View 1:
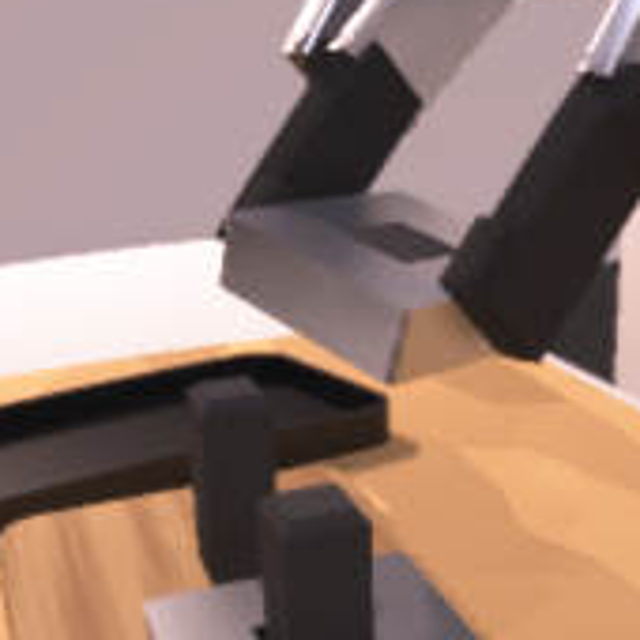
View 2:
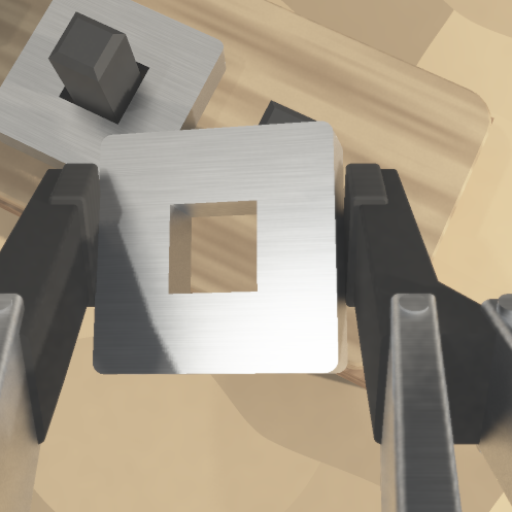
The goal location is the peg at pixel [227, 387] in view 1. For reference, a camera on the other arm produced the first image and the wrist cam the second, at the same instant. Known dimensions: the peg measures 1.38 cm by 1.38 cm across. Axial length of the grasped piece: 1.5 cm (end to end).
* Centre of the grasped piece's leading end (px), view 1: [386, 311]
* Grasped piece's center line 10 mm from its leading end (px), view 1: [397, 264]
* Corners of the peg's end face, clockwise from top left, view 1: [196, 383], [246, 376], [259, 392], [208, 400]
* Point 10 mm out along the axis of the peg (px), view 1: [225, 337]
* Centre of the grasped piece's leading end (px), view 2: [231, 257]
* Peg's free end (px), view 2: [284, 134]
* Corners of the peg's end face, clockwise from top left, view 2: [274, 107], [312, 124], [294, 160], [256, 143]
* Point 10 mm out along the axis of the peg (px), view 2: [285, 119]
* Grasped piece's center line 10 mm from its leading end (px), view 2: [219, 250]
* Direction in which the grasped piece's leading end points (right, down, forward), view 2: [0.21, 0.21, 0.96]
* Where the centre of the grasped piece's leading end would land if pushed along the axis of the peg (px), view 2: [233, 265]
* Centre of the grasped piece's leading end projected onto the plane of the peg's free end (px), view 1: [385, 361]
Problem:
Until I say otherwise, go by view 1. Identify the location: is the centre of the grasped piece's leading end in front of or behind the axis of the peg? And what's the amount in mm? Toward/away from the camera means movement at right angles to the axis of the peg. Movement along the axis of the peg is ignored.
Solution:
Behind, 12.6 mm
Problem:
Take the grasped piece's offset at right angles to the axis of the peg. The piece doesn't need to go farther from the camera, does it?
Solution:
No, it doesn't.
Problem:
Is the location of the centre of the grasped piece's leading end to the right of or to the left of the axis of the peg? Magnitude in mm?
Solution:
Right, 30.6 mm
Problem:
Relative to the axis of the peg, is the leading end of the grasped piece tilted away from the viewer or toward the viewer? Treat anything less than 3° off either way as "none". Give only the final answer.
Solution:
Away
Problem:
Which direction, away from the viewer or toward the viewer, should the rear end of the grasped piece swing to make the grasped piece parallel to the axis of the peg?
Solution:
Away
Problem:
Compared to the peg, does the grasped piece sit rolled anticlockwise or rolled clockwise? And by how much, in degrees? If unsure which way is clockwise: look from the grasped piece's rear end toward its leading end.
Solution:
Anticlockwise, 26°
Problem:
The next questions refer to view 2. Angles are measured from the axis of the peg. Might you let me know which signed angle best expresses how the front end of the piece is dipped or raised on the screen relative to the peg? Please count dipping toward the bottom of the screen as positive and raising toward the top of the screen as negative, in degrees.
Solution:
-3°
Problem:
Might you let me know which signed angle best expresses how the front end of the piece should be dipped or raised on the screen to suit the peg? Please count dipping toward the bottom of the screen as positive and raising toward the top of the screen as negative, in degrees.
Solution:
+3°
